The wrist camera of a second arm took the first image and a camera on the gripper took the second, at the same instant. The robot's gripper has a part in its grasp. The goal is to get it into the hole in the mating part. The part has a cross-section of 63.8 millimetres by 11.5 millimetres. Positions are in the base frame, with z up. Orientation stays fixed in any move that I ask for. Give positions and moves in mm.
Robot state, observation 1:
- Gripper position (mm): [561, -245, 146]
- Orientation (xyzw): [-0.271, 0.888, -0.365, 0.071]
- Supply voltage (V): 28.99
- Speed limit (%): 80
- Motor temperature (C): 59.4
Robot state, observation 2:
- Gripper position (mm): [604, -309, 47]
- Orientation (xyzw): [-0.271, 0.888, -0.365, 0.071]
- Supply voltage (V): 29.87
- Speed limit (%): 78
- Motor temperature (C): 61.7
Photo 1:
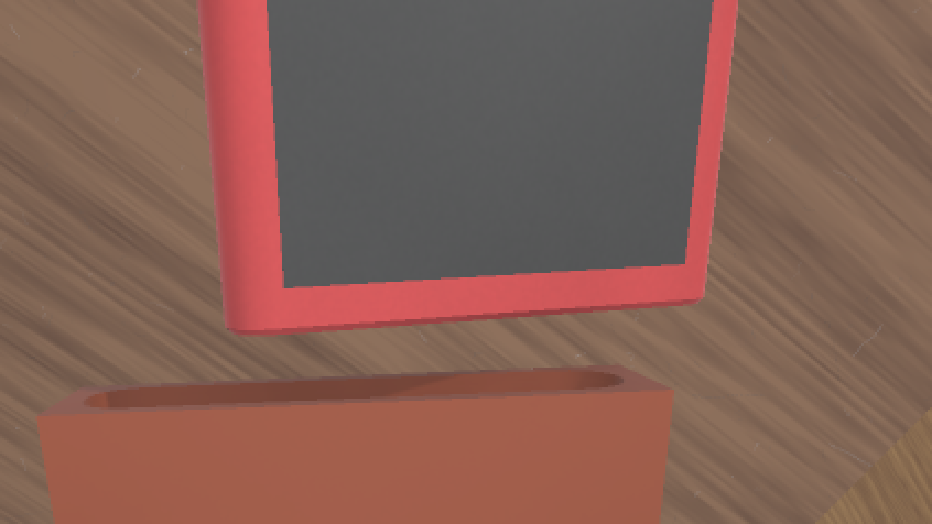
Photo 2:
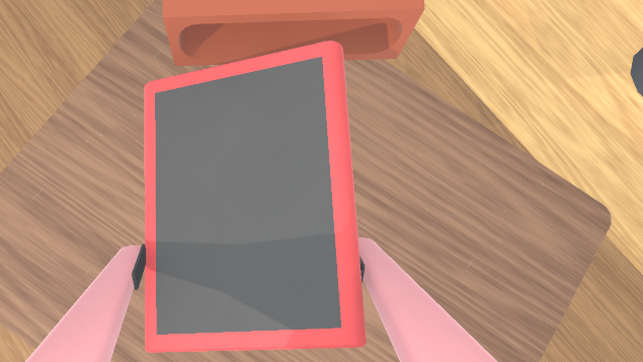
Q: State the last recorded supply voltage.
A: 29.87 V
